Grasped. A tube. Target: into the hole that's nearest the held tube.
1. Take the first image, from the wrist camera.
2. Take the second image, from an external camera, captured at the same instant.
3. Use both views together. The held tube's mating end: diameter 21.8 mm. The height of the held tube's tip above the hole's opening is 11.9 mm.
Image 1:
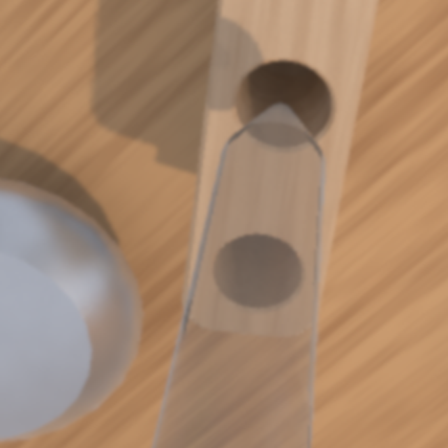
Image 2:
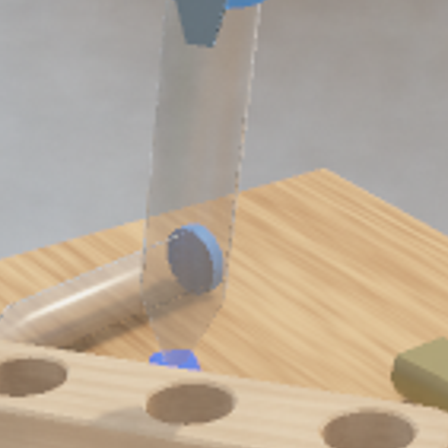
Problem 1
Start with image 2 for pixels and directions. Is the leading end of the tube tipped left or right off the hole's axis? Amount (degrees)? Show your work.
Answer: Leading end at (175, 360)
50 mm back along its center line: (193, 185)
If it were straight, that would be at (167, 179)
The difference has a component of 26.1 px right
At about 4.1 px/mm, that's 26.1 / 4.1 = 6.4 mm
Its rear end leans asin(6.4 / 50) = 7° that way, so its leading end points left
Answer: left, 7 deg

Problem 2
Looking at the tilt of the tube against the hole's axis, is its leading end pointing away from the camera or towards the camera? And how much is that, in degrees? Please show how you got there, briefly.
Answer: If it were straight, the tube would be seen about 63° from end-on
It's seen about 59° from end-on
Its rear end leans 63 - 59 = 4° towards the camera, so its leading end points away from the camera
Answer: away, 4 deg

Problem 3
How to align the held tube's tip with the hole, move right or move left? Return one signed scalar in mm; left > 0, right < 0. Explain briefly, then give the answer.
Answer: Leading end at (175, 360), hole at (189, 401)
Gap along the axis ≈ 11.9 mm
Pushed straight in, it lands at (176, 401)
Its miss has a component of 13.0 px left
Scale that way ≈ 3.85 px/mm
Offset = 13.0 / 3.85 = 3.4 mm
Answer: -3.4

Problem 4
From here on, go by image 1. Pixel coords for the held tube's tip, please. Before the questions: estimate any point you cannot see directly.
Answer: (280, 114)

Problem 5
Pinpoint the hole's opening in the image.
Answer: (283, 106)

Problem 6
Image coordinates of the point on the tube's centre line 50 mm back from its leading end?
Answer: (258, 269)

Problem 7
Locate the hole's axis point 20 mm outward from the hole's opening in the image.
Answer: (280, 144)

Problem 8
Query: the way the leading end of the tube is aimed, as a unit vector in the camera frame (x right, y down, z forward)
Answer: [-0.02, -0.50, 0.86]

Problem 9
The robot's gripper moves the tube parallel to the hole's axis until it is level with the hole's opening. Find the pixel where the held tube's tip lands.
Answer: (282, 93)
